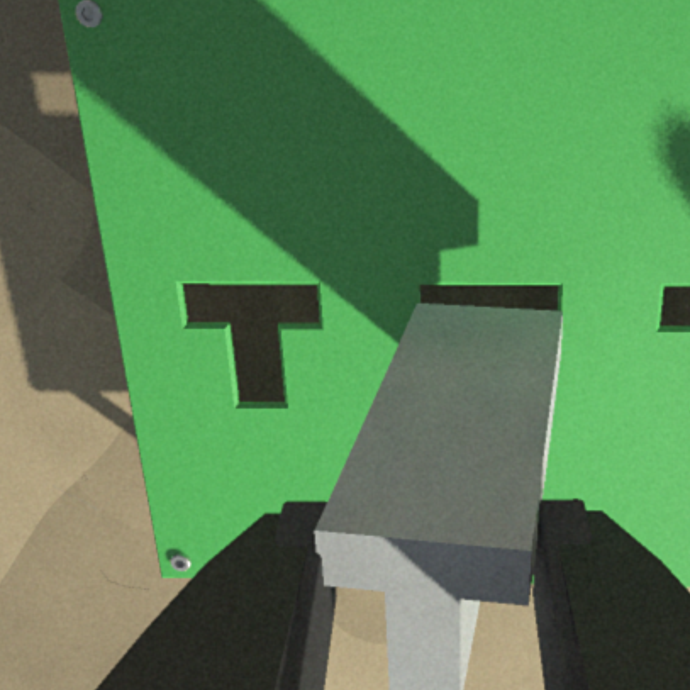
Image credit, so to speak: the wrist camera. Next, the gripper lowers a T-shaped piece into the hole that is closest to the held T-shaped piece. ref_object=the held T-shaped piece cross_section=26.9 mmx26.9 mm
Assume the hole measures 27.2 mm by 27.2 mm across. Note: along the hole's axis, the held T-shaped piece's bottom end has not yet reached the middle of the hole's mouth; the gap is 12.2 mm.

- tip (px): (488, 372)
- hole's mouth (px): (488, 348)
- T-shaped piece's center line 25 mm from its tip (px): (470, 440)
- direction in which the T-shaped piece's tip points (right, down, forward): [0.17, -0.47, 0.86]
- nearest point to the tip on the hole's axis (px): (488, 377)
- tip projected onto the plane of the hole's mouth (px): (487, 344)
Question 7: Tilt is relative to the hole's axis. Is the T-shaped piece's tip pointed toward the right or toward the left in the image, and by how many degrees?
Toward the right, 7°
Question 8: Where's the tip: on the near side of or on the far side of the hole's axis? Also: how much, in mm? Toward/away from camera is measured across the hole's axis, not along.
1 mm to the near side
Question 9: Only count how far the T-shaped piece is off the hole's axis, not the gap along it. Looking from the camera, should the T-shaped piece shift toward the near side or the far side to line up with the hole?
Far side
